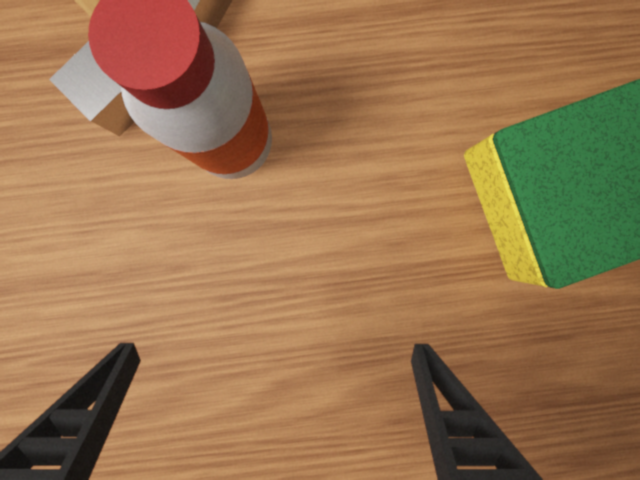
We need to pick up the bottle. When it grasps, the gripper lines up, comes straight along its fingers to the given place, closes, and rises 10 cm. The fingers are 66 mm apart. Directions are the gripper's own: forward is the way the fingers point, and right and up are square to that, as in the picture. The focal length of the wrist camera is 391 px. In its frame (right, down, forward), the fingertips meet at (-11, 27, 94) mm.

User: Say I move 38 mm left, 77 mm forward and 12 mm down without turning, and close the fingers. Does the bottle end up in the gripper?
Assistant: No
